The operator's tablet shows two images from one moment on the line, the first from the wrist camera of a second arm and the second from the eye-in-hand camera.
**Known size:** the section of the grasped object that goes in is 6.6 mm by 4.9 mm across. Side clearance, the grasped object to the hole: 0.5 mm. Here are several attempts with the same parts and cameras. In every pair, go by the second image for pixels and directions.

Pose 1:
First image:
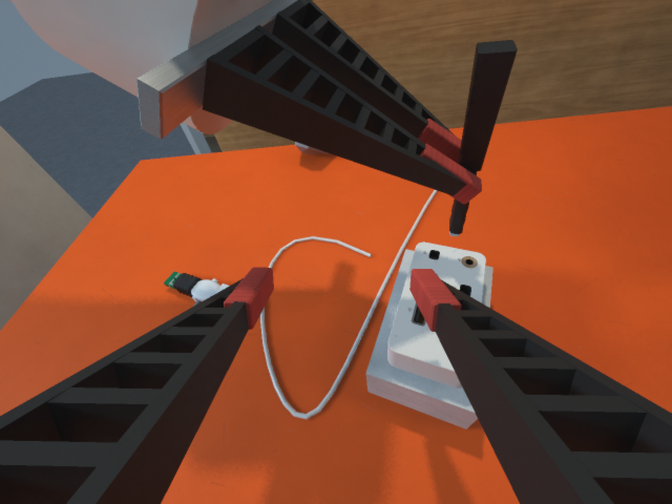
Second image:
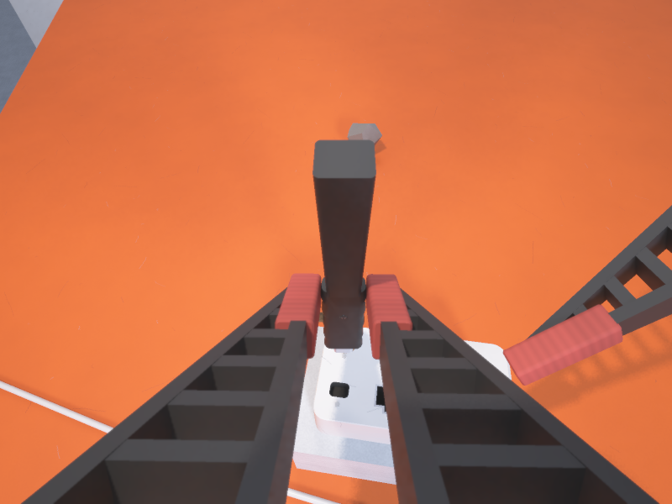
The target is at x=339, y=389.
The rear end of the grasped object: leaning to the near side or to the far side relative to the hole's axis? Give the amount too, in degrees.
2° to the near side
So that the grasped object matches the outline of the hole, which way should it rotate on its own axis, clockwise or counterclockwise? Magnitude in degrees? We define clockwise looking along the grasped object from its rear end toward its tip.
7° clockwise
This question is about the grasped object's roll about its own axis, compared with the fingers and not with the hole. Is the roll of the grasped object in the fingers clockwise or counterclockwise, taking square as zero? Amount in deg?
0°
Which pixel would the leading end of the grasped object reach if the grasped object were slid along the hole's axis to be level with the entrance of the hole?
x=342, y=371

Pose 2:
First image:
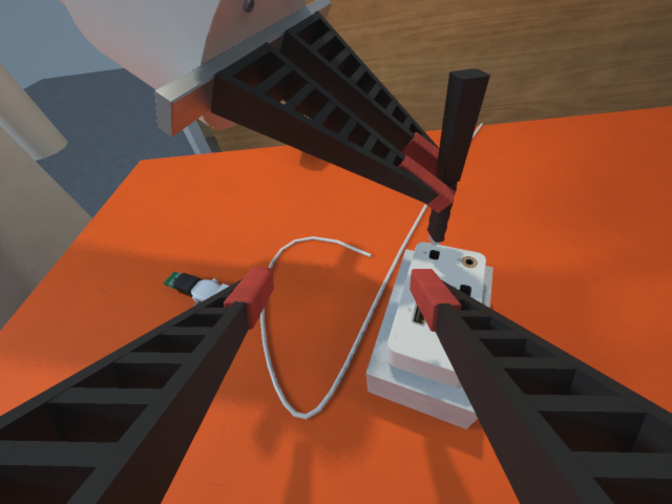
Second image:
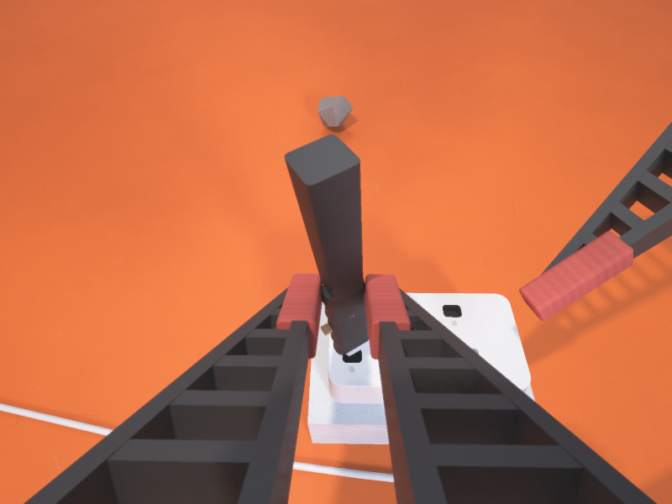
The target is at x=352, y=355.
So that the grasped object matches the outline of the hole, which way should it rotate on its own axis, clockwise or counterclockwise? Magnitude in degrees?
31° clockwise
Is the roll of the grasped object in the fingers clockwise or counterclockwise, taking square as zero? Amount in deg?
31° counterclockwise
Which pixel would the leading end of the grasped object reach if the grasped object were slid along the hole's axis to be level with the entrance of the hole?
x=352, y=359

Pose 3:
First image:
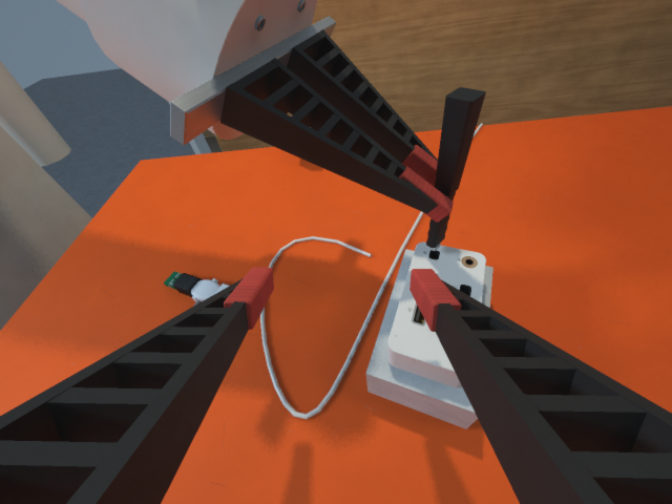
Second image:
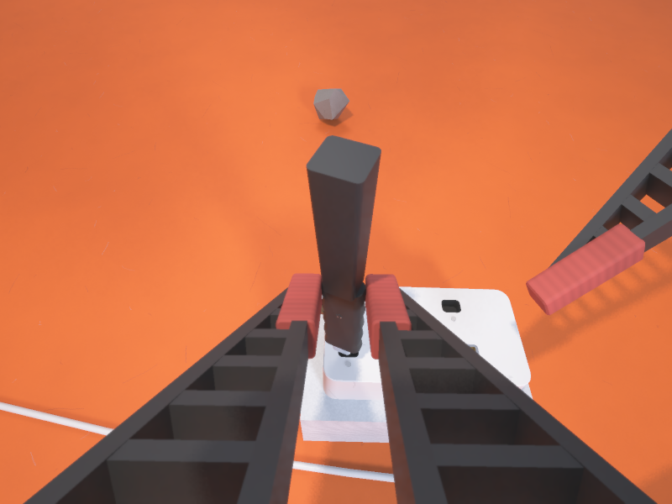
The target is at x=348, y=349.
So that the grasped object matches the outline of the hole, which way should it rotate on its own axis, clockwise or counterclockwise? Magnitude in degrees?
23° counterclockwise
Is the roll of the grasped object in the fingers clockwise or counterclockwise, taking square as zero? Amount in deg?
23° clockwise
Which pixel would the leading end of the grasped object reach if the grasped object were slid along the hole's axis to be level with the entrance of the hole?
x=342, y=352
